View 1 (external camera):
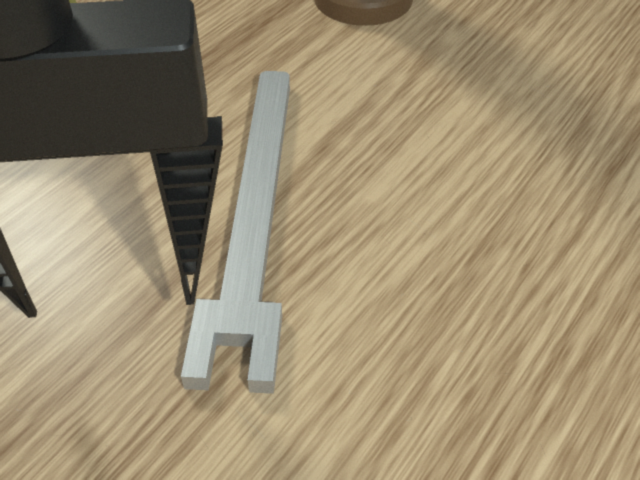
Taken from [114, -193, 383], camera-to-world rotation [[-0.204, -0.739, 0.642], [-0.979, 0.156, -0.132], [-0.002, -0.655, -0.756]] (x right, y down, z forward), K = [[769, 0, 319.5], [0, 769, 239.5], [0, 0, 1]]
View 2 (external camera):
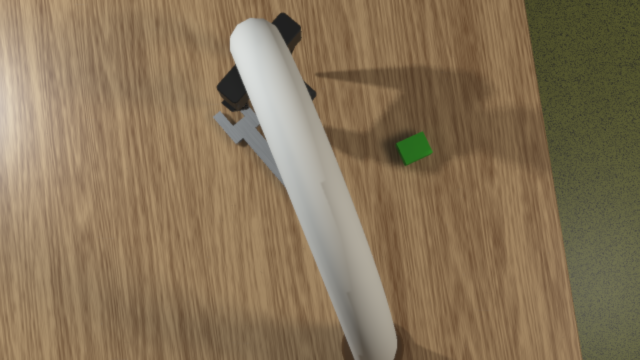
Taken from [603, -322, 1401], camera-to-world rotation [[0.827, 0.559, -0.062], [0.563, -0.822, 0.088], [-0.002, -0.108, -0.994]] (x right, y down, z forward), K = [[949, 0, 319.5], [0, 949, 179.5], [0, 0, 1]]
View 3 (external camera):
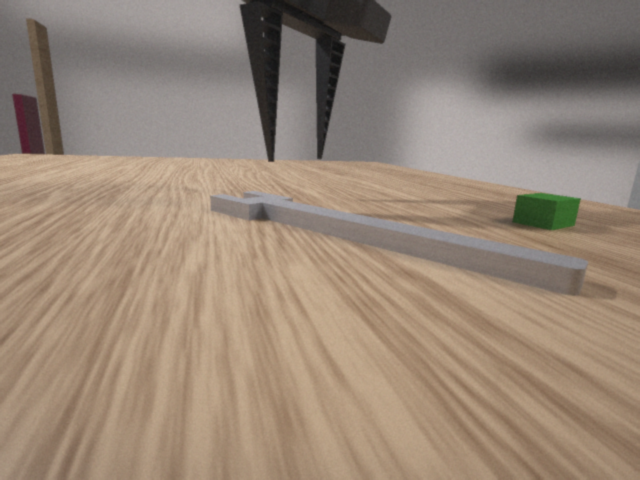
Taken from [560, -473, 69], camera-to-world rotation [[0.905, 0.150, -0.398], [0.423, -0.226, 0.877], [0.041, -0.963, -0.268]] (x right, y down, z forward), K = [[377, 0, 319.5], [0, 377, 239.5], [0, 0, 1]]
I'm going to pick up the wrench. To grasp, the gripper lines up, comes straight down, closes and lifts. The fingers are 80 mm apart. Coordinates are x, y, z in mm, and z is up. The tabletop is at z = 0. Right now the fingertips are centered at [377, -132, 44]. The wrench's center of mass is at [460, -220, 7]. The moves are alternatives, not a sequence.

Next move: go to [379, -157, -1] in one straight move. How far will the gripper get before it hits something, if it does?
About 35 mm

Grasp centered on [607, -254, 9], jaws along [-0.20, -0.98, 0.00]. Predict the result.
It slips out as the fingers close.

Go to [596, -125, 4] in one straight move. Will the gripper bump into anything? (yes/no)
yes

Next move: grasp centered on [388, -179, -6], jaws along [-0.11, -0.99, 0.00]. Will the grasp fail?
Yes.

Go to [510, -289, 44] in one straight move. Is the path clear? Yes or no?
Yes

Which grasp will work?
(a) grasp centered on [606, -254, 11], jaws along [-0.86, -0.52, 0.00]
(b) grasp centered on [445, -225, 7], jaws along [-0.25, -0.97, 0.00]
(b)
